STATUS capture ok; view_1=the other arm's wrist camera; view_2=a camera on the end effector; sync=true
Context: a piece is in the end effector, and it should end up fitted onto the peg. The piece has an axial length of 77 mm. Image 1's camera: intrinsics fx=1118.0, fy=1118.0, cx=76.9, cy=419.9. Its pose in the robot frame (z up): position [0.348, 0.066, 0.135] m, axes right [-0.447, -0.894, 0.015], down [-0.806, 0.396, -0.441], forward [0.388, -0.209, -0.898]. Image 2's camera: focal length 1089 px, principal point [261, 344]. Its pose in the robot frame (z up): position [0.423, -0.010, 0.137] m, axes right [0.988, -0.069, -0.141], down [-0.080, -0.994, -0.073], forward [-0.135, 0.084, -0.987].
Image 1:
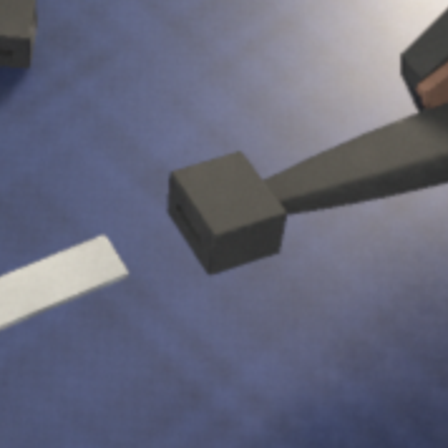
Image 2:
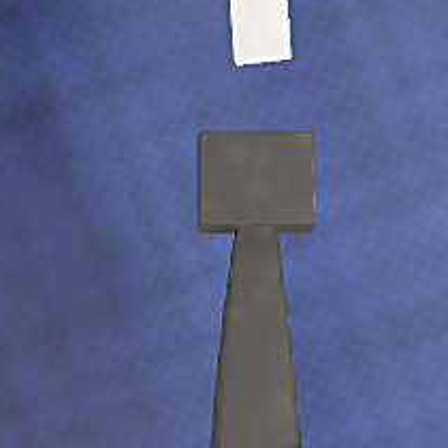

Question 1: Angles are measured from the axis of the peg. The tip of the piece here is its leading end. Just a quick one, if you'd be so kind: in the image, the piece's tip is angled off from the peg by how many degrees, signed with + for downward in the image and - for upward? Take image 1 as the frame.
-5°
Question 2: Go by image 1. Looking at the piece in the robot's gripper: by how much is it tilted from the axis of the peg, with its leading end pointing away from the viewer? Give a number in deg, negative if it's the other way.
0
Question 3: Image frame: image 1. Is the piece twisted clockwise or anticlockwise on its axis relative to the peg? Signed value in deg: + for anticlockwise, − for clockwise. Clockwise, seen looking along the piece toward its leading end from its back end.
-9
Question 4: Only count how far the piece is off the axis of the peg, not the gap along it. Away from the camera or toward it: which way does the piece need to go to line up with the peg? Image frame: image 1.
away
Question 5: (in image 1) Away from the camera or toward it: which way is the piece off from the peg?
toward
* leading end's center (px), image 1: [188, 224]
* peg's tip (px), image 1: [116, 255]
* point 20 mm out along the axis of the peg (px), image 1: [268, 193]
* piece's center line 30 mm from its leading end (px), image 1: [416, 152]
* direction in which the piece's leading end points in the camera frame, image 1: [-0.92, 0.32, -0.21]
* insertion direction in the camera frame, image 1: [-0.89, 0.40, -0.21]
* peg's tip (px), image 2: [262, 61]
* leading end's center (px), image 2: [255, 138]
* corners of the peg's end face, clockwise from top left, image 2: [234, 63], [290, 56], [291, 59], [235, 66]
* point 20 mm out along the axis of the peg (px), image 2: [276, 254]
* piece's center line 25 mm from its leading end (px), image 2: [255, 389]
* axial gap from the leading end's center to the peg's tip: 8 mm
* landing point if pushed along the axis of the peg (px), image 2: [250, 55]
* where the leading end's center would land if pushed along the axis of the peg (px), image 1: [121, 251]
